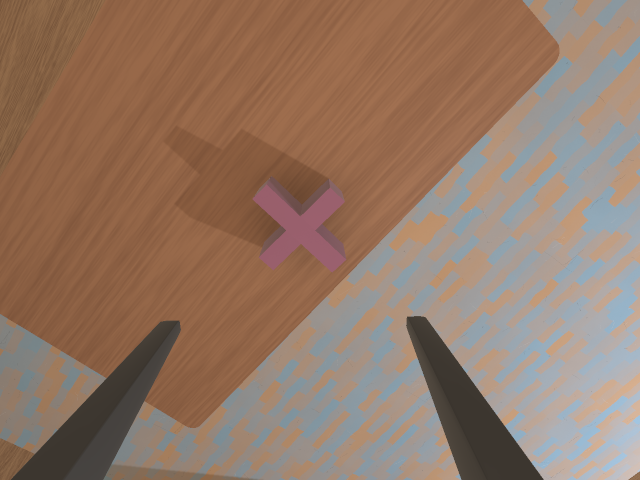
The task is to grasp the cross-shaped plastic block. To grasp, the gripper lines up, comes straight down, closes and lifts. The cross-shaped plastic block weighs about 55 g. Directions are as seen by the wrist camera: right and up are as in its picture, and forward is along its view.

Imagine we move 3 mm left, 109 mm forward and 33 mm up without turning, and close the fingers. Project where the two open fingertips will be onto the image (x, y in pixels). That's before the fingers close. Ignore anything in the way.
[235, 239] and [365, 237]

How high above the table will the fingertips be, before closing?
41 mm

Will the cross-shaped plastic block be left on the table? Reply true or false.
true

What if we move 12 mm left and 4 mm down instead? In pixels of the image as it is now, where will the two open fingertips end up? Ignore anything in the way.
[148, 335] and [375, 331]

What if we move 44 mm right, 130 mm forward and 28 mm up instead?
[305, 247] and [426, 245]

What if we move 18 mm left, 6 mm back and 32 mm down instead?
[127, 414] and [362, 409]

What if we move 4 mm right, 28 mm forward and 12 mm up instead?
[210, 284] and [400, 281]

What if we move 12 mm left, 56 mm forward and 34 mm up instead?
[196, 237] and [361, 234]

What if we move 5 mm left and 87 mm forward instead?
[223, 293] and [366, 291]

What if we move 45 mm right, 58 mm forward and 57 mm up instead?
[302, 196] and [464, 193]

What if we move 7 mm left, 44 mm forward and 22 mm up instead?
[197, 261] and [372, 258]
